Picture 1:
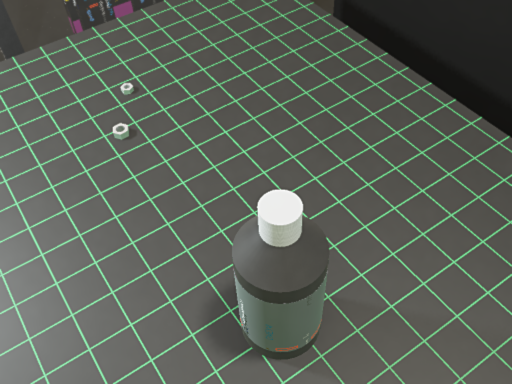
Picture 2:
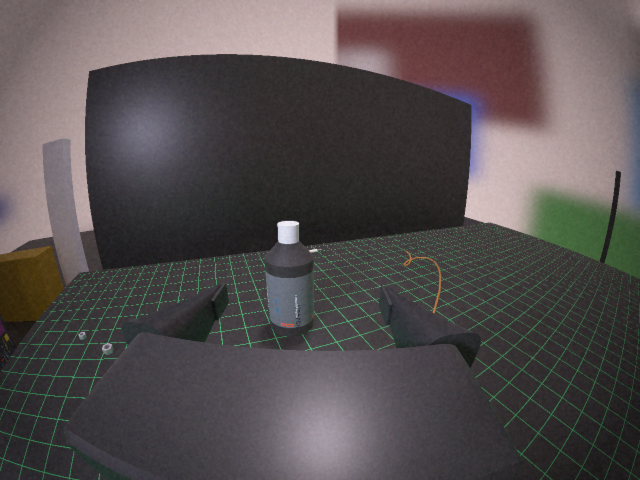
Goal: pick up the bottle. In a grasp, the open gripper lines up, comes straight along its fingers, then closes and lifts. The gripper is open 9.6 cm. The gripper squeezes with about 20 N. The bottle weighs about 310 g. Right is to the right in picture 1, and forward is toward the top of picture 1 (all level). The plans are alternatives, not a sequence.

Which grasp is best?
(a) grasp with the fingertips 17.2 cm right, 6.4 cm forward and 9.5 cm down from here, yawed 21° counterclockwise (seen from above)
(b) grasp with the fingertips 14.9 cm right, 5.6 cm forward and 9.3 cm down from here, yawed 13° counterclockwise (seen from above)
(a)

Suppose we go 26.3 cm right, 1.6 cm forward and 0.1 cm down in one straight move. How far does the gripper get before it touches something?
About 17.8 cm

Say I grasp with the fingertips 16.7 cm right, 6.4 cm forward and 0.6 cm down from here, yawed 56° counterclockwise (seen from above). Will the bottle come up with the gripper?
No.

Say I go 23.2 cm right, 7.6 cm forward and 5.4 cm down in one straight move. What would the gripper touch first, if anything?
The bottle

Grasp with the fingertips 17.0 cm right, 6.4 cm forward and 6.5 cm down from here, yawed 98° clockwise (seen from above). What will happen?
It's held firmly, and lifts cleanly.

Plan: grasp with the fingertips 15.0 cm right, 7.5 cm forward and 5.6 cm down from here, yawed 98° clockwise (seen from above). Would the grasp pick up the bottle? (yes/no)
no
